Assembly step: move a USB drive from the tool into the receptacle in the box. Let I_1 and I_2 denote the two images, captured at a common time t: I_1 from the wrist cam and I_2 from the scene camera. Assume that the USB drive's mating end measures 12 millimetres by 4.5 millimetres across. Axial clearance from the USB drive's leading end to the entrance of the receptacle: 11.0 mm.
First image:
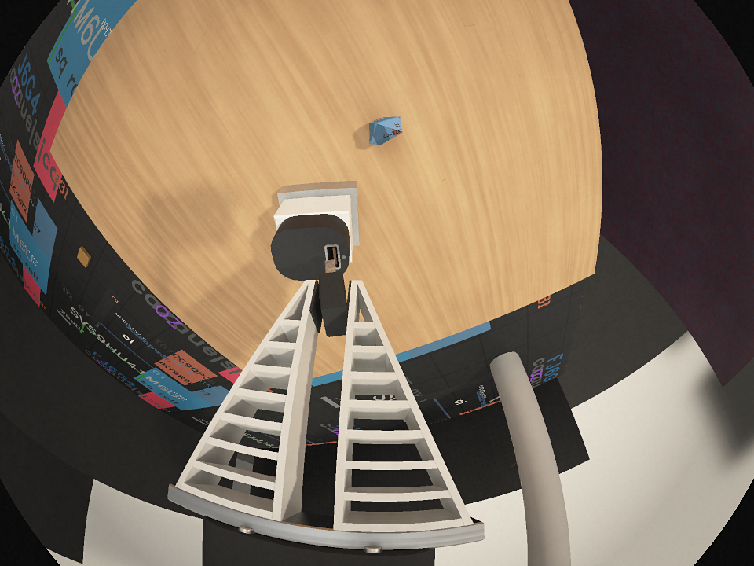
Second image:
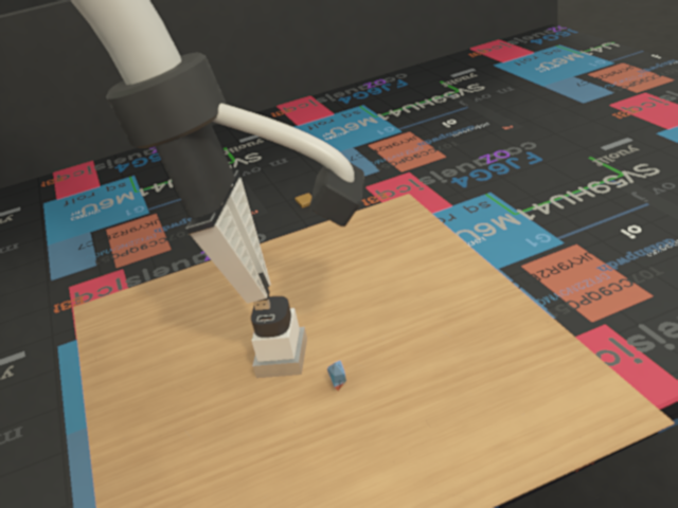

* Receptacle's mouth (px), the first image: (332, 257)
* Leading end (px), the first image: (331, 270)
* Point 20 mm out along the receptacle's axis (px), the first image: (329, 283)
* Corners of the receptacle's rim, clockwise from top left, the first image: (326, 246), (336, 246), (338, 267), (329, 267)
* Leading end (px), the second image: (263, 307)
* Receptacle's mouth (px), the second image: (265, 318)
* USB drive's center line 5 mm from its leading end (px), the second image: (261, 303)
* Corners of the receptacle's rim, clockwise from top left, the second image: (258, 316), (273, 315), (272, 319), (258, 320)
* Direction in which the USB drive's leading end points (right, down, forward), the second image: [0.16, 0.76, 0.63]
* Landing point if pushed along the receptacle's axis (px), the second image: (265, 318)
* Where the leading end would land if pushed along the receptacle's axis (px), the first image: (332, 257)
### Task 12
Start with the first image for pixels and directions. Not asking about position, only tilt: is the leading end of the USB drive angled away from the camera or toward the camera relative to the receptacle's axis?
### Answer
Away
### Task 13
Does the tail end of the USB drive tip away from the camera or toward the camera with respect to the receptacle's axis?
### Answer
Toward
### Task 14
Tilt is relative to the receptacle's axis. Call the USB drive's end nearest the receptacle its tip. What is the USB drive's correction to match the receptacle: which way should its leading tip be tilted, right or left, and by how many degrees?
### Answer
Right, 7 degrees
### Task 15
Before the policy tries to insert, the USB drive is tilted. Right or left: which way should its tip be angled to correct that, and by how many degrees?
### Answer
Right, 7 degrees
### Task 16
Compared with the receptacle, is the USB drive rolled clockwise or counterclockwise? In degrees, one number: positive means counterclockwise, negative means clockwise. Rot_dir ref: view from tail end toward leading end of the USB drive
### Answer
0
